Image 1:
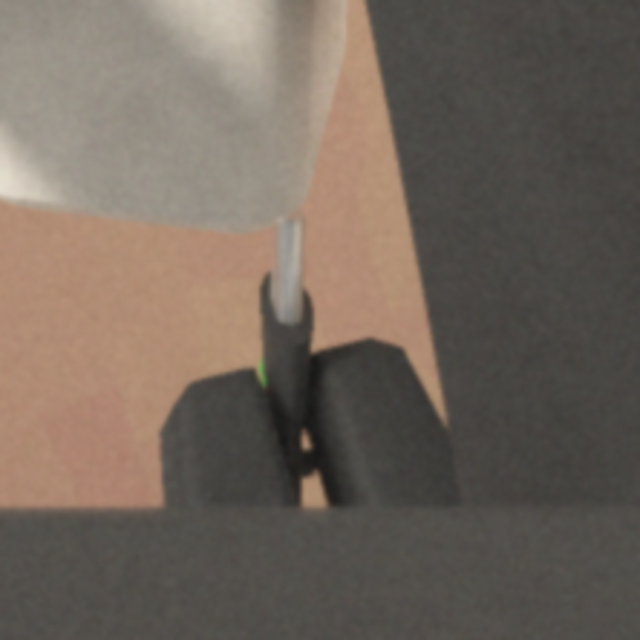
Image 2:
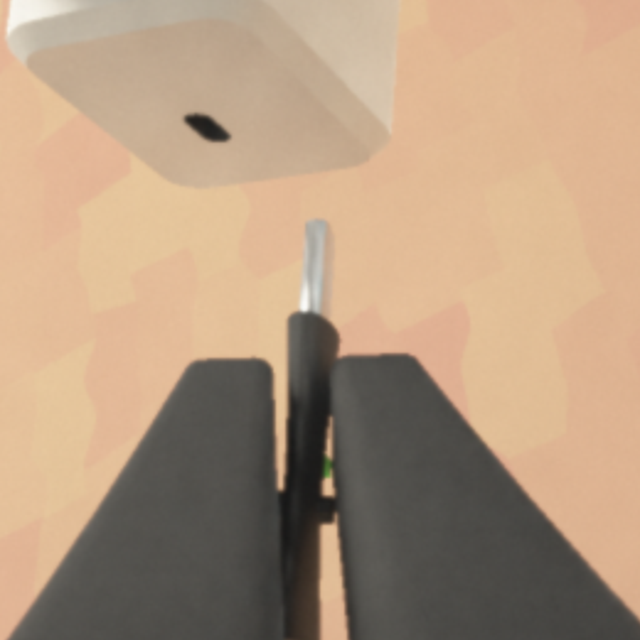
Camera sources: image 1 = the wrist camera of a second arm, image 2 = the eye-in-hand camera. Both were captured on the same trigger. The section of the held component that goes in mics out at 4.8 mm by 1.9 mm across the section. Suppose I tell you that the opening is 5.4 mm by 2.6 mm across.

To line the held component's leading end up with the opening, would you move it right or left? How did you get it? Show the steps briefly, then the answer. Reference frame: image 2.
Tip at [320, 230], opening at [207, 128]
Gap along the axis ≈ 9.0 mm
Pushed straight in, it lands at [328, 127]
Its miss has a component of 120.5 px right
Scale that way ≈ 12.37 px/mm
Offset = 120.5 / 12.37 = 9.7 mm
So: Left
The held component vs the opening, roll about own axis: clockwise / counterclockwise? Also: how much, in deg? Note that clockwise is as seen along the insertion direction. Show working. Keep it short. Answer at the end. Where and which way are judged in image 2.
Across its tip, its midline runs from [308, 230] to [332, 230]
Matched to the opening, that would run from [309, 231] to [331, 228]
So it's rolled about 17° clockwise
So: Clockwise, 17 degrees
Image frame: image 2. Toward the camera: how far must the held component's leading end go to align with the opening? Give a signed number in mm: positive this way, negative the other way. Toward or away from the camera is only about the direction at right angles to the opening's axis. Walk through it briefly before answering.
Image 2: tip at [320, 230], opening at [207, 128]
Image 1: tip at [289, 204], opening at [156, 101]
Let g be the gap along the axis, d the offset away from image 2's camera, and s the offset to the right in image 2
s ≈ 9.7 mm
In image 2 it looks 7.0 mm out along the axis: 0.9 g + 0.43 d - 0.02 s = 7.0
In image 1 it looks 7.2 mm out along the axis: 0.88 g - 0.46 d - 0.15 s = 7.2
Solving: g = 8.9 mm, d = -1.8 mm
So: -1.8
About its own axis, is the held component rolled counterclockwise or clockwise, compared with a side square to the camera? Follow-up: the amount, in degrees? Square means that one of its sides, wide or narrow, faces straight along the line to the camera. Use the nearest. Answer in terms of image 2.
Counterclockwise, 11 degrees
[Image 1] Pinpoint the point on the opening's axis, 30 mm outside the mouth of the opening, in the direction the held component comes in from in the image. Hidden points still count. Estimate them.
[150, 451]
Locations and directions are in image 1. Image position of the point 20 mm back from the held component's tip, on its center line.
[283, 432]
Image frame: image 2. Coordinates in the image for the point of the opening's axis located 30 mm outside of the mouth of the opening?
[172, 482]
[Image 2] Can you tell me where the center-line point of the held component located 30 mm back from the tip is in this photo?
[295, 602]
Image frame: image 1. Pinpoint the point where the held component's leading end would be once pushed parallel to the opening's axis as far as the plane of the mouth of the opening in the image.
[293, 95]
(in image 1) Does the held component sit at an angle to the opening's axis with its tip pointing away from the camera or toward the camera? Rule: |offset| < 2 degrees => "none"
none
